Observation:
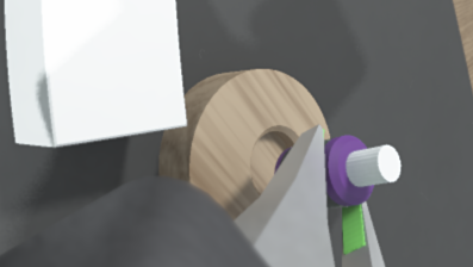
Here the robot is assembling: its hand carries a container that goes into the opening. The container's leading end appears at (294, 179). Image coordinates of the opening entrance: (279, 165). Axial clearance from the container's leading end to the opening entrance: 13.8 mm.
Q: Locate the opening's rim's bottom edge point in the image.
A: (278, 200)
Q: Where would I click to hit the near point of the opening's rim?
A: (254, 163)
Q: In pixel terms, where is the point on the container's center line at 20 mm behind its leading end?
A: (339, 172)
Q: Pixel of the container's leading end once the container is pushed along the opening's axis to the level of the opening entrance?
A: (265, 177)
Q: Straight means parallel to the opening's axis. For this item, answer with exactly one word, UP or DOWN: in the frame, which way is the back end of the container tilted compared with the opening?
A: UP
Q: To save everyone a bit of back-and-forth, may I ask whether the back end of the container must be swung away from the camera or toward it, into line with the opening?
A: Away
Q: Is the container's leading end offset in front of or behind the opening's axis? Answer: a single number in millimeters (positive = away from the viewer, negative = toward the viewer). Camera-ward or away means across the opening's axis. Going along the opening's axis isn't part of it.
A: -7
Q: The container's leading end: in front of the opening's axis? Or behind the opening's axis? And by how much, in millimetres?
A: 7 mm in front
